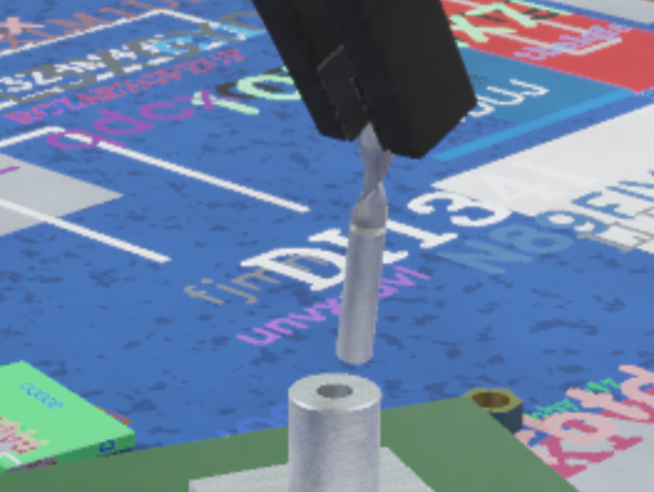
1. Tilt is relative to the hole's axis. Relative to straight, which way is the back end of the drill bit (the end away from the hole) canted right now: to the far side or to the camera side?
Camera side

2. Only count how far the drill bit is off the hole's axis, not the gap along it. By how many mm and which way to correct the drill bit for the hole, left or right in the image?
3.4 mm left

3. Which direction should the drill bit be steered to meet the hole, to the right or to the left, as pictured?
It should be steered to the left.

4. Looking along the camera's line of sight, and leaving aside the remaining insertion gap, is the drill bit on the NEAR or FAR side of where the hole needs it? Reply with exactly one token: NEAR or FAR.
NEAR

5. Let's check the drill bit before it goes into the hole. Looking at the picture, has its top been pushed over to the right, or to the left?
Right

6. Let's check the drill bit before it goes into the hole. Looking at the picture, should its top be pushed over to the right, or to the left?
Left

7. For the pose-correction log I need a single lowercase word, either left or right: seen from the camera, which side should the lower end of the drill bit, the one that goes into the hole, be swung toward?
right
